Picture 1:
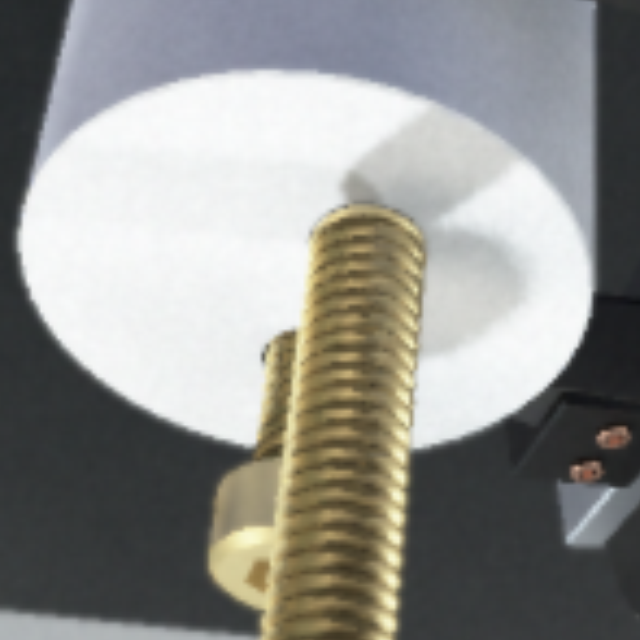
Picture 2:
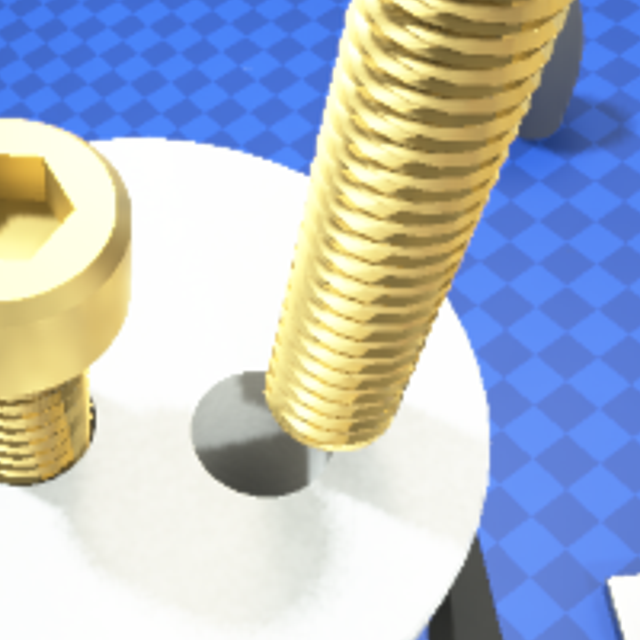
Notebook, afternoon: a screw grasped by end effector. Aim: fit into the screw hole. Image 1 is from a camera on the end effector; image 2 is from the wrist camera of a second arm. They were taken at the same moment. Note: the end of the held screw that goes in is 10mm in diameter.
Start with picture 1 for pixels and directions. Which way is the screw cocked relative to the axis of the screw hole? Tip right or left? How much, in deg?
0.3° right
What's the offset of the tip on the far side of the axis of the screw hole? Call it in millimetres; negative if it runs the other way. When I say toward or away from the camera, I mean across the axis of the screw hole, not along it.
-5
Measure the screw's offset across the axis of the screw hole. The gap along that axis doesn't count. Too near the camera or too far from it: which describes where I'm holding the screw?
Too near the camera.
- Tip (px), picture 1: [368, 244]
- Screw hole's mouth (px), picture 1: [368, 246]
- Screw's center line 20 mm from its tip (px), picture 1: [348, 439]
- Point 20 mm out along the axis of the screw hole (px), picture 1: [350, 434]
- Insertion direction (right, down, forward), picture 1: [0.08, -0.88, 0.46]
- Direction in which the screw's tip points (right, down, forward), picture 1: [0.08, -0.88, 0.47]
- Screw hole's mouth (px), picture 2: [262, 431]
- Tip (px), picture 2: [330, 395]
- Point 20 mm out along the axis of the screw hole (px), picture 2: [298, 269]
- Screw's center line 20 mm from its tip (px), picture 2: [387, 216]
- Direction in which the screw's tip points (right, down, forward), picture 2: [-0.07, 0.60, 0.80]
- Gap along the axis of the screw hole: 4 mm
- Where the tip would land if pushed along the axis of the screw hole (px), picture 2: [321, 422]
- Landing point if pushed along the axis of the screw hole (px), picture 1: [372, 209]
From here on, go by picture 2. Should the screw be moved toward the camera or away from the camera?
toward the camera
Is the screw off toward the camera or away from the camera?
away from the camera
